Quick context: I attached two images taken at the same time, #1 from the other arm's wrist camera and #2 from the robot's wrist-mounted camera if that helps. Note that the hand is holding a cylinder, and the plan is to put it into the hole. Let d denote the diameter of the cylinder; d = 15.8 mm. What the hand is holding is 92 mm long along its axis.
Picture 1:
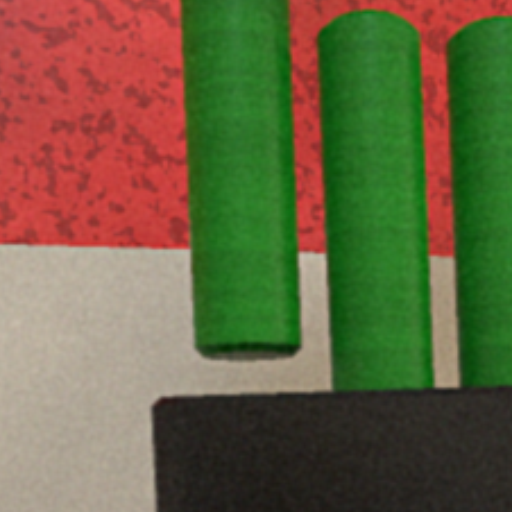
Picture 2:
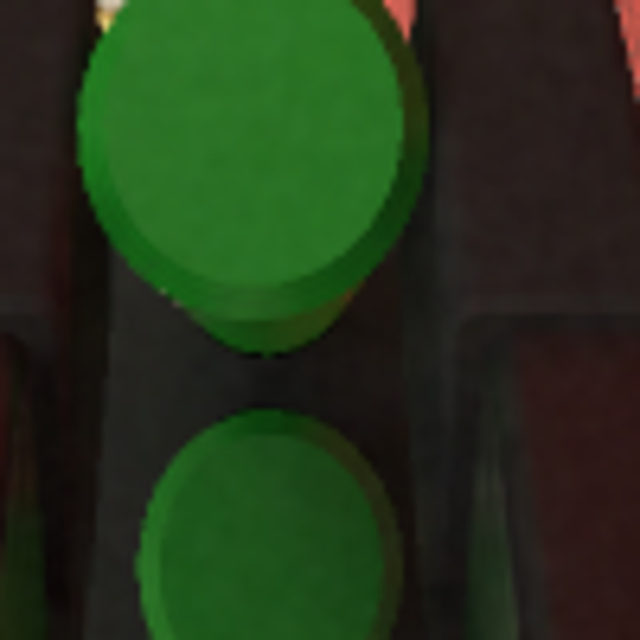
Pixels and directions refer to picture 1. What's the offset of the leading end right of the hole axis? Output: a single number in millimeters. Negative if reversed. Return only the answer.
0.1
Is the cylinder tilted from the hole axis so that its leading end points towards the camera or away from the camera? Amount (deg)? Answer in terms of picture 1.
1° away
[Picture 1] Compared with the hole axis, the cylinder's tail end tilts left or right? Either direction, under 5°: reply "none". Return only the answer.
none
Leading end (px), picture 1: [249, 356]
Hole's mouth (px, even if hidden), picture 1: [250, 400]
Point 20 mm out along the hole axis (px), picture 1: [244, 264]
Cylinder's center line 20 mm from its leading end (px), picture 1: [243, 220]
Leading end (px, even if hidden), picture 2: [265, 249]
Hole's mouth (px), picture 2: [265, 254]
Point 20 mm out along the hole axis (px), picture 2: [266, 236]
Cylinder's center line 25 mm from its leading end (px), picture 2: [263, 228]
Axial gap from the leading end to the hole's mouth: 6.5 mm
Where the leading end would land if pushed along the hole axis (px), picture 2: [265, 254]
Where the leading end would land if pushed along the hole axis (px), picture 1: [251, 400]
